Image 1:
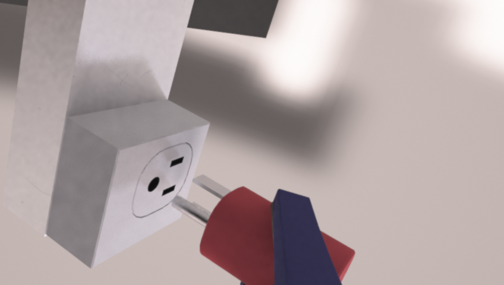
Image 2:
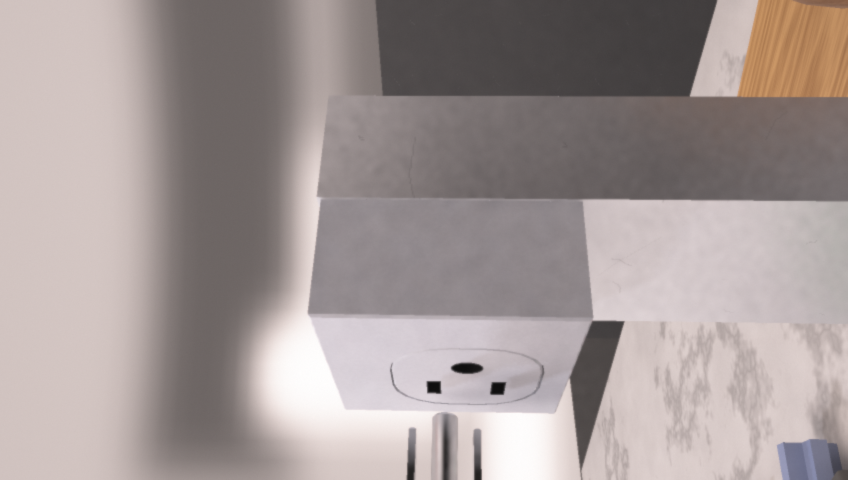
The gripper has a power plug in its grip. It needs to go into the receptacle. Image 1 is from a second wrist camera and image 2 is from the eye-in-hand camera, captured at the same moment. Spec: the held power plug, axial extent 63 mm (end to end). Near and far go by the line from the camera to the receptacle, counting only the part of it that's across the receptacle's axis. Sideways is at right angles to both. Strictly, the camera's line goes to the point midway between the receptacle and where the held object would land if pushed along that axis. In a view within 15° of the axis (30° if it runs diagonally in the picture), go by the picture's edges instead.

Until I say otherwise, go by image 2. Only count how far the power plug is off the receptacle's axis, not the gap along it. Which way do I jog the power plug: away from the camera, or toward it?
toward
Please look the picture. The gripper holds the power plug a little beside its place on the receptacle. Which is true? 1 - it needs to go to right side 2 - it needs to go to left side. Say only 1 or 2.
1
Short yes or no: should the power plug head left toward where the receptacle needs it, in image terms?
No
